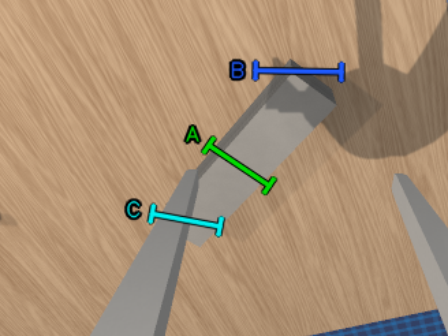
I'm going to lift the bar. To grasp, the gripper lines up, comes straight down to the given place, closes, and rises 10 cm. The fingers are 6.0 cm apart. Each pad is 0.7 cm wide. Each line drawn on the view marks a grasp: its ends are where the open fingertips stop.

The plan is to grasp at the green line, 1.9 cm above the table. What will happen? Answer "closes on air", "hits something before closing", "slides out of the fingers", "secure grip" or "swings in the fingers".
secure grip
